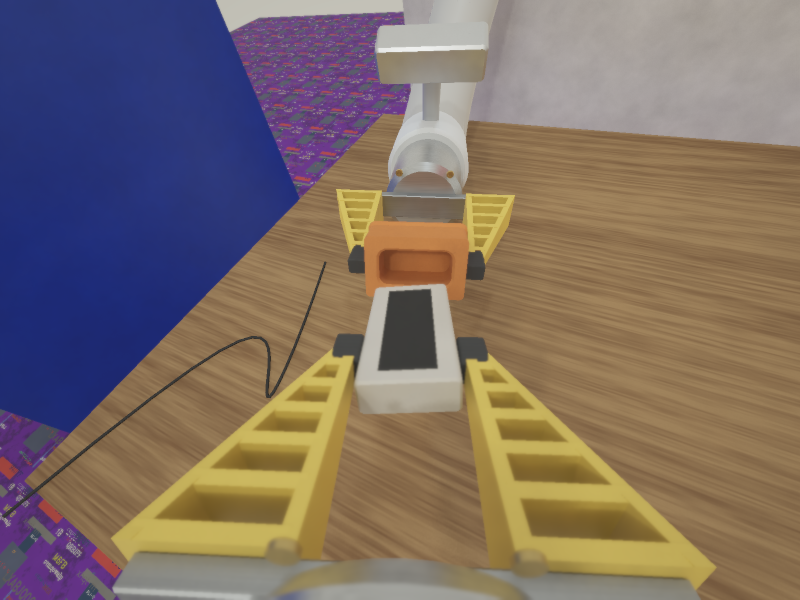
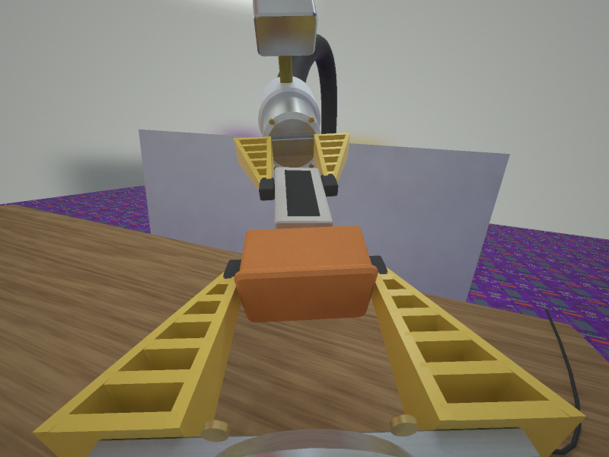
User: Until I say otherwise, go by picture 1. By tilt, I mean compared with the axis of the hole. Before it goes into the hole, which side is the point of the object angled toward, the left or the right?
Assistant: It's angled toward the left.
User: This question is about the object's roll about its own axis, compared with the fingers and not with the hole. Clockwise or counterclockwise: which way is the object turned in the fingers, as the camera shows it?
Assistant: counterclockwise
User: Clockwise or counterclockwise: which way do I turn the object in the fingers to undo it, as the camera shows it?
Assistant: clockwise
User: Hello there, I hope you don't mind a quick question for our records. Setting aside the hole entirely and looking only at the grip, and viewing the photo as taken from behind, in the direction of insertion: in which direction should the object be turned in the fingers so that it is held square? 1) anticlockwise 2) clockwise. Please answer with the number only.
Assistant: 2
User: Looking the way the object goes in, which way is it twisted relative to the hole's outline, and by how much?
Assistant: Counterclockwise, 5°
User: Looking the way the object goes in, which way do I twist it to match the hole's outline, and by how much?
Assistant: Clockwise, 5°
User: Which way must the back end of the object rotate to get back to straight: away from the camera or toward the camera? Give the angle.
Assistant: Toward the camera, 2°
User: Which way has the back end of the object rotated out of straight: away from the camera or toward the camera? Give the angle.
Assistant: Away from the camera, 2°
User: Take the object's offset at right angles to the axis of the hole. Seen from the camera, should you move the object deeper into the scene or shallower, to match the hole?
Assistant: Shallower
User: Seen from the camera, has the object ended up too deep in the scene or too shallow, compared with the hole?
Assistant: Too deep
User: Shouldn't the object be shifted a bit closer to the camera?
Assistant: Yes
